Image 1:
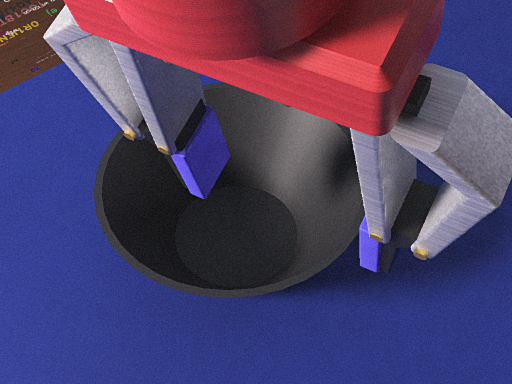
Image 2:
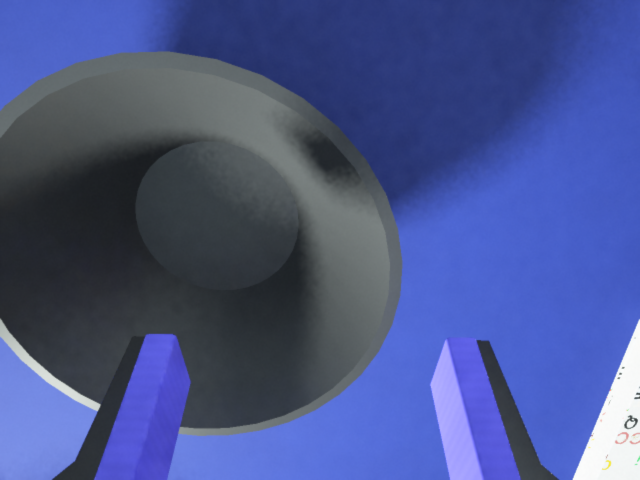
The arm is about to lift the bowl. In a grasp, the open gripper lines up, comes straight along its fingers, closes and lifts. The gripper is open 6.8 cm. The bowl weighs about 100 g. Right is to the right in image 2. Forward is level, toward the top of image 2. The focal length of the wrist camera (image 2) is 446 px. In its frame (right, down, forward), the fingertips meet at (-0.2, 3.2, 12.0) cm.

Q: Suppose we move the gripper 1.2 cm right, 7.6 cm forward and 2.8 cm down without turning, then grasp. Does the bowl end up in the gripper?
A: No.

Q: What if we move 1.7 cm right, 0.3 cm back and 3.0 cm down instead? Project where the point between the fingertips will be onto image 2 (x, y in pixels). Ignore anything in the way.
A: (363, 307)

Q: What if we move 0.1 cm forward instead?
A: (311, 357)
